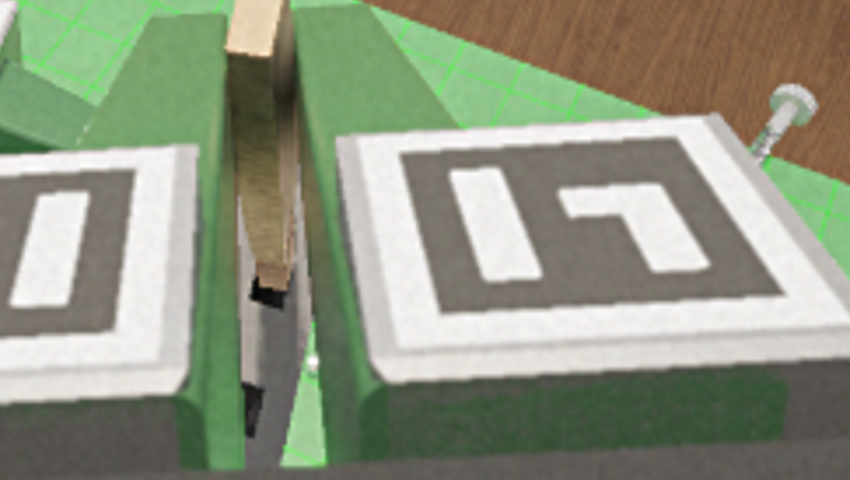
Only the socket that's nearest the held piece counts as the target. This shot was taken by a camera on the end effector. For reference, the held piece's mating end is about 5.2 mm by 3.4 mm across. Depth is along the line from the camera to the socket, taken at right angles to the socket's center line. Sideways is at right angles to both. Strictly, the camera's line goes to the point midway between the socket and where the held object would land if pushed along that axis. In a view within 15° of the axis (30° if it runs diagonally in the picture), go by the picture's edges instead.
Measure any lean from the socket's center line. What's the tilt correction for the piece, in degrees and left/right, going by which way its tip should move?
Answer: 9° left
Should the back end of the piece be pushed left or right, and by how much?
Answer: Right, 9°
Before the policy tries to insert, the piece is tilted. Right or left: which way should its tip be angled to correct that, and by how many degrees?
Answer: Left, 9 degrees
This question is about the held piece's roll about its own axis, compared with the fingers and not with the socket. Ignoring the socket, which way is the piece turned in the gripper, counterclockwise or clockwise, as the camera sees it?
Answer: It's turned clockwise in the gripper.
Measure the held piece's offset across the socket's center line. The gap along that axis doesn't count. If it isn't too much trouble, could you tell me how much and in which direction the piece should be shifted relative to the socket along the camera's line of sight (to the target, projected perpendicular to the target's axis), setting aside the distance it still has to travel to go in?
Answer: 1.5 mm toward the camera
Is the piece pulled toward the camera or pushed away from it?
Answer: pushed
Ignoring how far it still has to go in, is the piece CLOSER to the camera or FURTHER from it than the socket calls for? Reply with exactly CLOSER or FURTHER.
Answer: FURTHER
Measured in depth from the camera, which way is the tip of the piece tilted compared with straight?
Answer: Away from the camera
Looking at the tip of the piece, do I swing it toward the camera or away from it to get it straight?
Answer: Toward
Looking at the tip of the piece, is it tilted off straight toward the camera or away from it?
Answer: Away
